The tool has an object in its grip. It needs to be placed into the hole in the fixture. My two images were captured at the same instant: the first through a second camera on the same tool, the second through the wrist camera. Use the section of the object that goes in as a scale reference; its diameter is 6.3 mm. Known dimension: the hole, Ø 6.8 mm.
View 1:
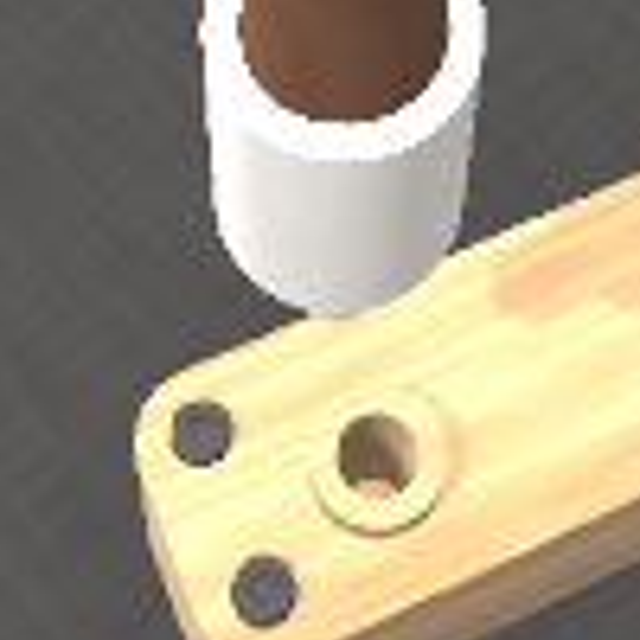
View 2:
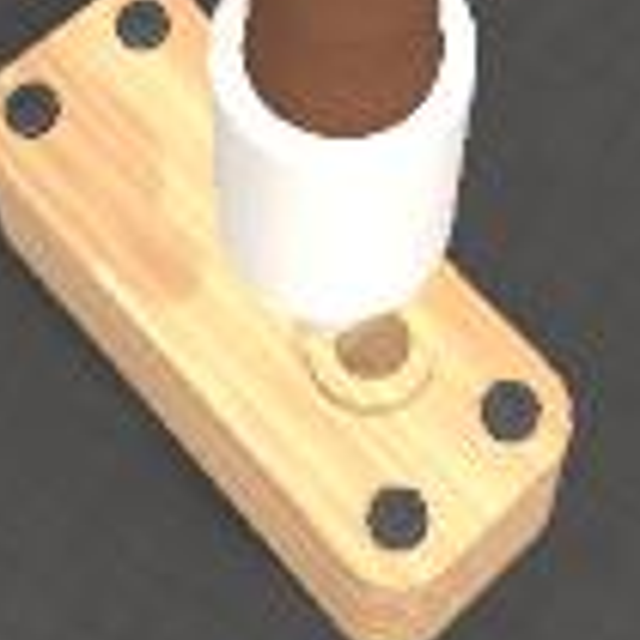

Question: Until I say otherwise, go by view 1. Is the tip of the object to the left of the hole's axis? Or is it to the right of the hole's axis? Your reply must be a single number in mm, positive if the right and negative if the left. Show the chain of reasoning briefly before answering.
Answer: Leading end at (336, 282), hole at (377, 455)
Gap along the axis ≈ 22.8 mm
Pushed straight in, it lands at (332, 390)
Its miss has a component of 49.6 px to the left
Scale that way ≈ 12.3 px/mm
Offset = 49.6 / 12.3 = 4.0 mm
Final answer: -4.0

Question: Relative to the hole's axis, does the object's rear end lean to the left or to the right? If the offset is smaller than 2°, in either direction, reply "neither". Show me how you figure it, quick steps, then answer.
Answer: Leading end at (336, 282)
30 mm back along its center line: (341, 108)
If it were straight, that would be at (344, 101)
The difference has a component of 2.2 px to the left
At about 15.48 px/mm, that's 2.2 / 15.48 = 0.1 mm
Its rear end leans asin(0.1 / 30) = 0° that way
Final answer: neither

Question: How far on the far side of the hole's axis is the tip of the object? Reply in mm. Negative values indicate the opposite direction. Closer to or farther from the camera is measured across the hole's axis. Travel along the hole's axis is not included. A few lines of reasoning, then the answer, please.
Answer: View 1: leading end at (336, 282), hole at (377, 455)
View 2: leading end at (329, 297), hole at (372, 341)
Let g be the gap along the axis, d the offset away from view 1's camera, and s the offset to the right in view 1
s ≈ -4.0 mm
In view 1 it looks 11.6 mm out along the axis: 0.31 g + 0.95 d + 0.03 s = 11.6
In view 2 it looks 3.1 mm out along the axis: 0.35 g - 0.28 d + 0.89 s = 3.1
Solving: g = 22.9 mm, d = 4.9 mm
Final answer: 4.9
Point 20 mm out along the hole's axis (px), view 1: (385, 365)
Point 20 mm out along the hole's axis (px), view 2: (376, 249)
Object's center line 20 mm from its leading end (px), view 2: (335, 189)
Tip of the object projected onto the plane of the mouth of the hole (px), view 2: (328, 400)
